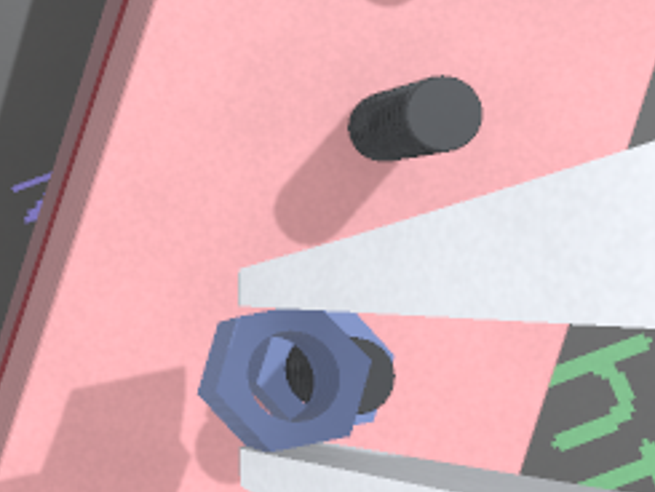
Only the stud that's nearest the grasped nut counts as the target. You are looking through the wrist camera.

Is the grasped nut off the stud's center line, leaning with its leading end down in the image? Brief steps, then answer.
Leading end at [270, 379]
10 mm back along its center line: [305, 374]
If it were straight, that would be at [305, 389]
The difference has a component of 14.0 px up in the image
At about 10.96 px/mm, that's 14.0 / 10.96 = 1.3 mm
Its tail end leans asin(1.3 / 10) = 7° that way, so its leading end points down in the image
Answer: Yes
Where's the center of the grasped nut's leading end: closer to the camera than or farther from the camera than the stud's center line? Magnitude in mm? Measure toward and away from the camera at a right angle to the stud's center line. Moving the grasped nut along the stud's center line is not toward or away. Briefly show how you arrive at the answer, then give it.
Leading end at [270, 379], stud at [356, 376]
Gap along the axis ≈ 3.2 mm
Pushed straight on, it lands at [259, 376]
Its miss has a component of 94.3 px closer to the camera
Scale that way ≈ 10.15 px/mm
Offset = 94.3 / 10.15 = 9.3 mm
Answer: Closer, 9.3 mm
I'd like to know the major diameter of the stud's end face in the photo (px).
78 px
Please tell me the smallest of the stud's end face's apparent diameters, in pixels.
76 px
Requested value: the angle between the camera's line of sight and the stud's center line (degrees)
21 deg
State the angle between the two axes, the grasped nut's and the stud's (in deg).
8 deg
